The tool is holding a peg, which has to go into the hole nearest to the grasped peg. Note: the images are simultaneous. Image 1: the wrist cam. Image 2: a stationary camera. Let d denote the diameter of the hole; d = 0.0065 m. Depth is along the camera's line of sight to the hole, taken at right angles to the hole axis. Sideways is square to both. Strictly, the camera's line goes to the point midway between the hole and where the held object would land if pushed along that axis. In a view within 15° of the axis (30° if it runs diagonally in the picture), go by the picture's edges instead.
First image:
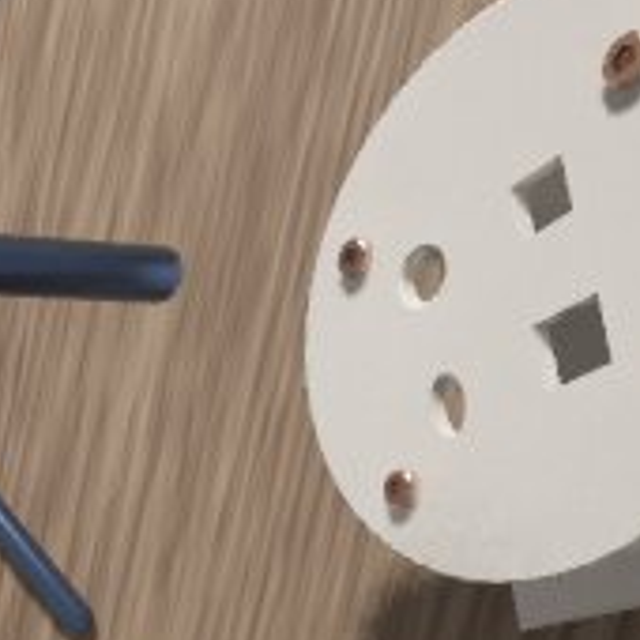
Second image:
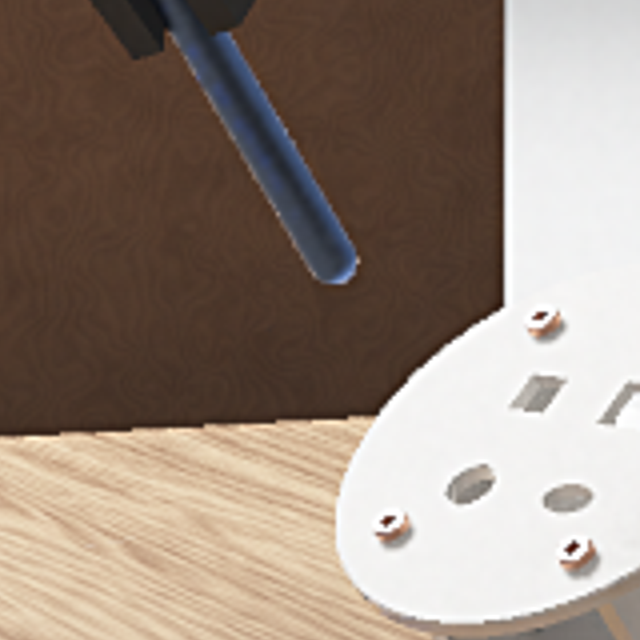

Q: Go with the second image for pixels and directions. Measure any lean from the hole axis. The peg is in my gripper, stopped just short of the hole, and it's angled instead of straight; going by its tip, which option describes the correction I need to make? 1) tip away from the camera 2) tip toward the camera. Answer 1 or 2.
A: 1

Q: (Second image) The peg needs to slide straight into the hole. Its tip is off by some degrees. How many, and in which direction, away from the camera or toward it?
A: 3.7 degrees, toward the camera.

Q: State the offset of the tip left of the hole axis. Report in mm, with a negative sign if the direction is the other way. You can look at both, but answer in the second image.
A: 0

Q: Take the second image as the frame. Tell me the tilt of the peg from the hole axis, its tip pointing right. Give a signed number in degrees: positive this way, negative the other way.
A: -1.7

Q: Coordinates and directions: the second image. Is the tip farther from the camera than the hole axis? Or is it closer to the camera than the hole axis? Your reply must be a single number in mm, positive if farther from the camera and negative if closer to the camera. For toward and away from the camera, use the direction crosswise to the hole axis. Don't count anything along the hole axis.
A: 0
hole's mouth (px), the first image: (421, 276)
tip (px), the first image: (178, 276)
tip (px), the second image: (343, 278)
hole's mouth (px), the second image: (470, 485)
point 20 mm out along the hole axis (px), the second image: (398, 370)
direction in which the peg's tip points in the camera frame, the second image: [0.42, 0.74, 0.53]
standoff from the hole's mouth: 35 mm
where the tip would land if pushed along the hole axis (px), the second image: (471, 482)
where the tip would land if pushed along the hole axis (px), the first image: (424, 272)
